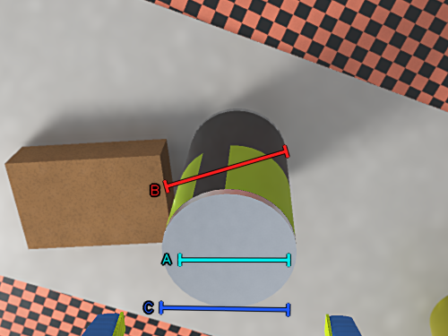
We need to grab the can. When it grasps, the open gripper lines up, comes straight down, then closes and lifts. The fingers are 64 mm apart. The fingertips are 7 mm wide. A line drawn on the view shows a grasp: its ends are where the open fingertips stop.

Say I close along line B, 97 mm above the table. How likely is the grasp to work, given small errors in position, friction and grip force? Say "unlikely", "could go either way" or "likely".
unlikely
